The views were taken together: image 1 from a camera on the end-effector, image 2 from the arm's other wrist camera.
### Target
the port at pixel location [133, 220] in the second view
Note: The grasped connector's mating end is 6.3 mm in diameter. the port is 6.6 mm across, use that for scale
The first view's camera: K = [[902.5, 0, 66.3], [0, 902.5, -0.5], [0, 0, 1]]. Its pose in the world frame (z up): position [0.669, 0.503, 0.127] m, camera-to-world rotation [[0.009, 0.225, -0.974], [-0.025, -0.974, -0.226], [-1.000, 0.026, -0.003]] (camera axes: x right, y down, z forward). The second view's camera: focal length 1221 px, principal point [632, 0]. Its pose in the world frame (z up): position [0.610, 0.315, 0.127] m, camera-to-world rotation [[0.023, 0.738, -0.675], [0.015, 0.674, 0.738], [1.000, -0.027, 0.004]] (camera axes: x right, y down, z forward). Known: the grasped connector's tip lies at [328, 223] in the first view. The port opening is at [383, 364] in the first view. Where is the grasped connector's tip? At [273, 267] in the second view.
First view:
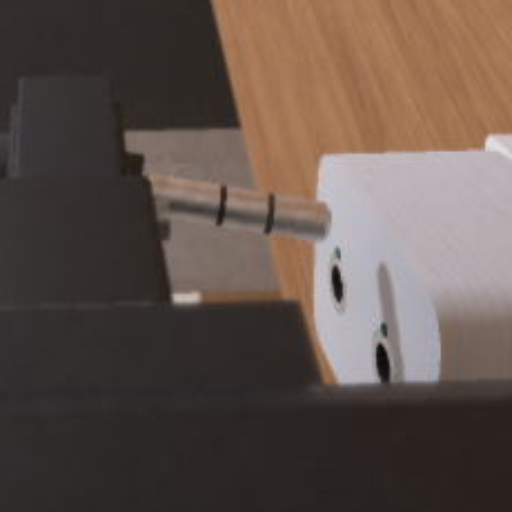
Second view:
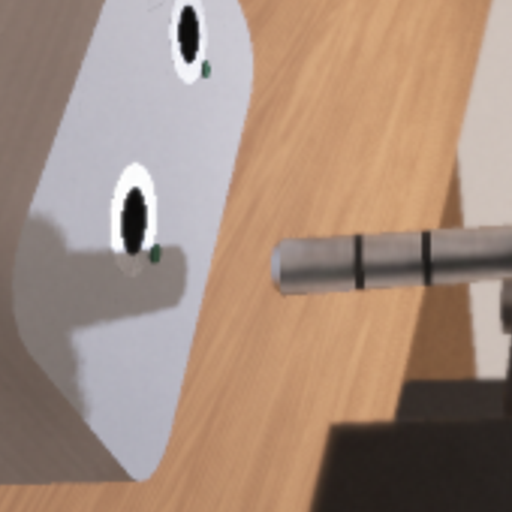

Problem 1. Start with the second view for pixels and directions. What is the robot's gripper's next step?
Swing the grasped connector's tail end 2 deg down in the image and 11 deg toward the camera, pivoting on its tip. Shift the grasped connector 0.5 cm up in the image and 2.1 cm toward the camera. Then slide it straight in.
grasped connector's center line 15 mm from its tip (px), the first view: [233, 207]
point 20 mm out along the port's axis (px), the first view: [254, 368]
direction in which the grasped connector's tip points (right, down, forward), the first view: [0.99, 0.15, -0.09]
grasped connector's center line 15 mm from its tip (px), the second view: [408, 258]
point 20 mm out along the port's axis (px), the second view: [341, 214]
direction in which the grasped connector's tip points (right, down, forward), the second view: [-0.98, 0.02, -0.20]
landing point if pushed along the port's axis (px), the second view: [207, 269]
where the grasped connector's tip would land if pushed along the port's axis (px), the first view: [375, 222]
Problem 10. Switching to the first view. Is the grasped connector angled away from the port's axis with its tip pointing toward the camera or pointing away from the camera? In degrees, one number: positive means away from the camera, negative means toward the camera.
-2
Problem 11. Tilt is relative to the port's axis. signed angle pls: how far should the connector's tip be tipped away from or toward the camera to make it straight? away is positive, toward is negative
+2°
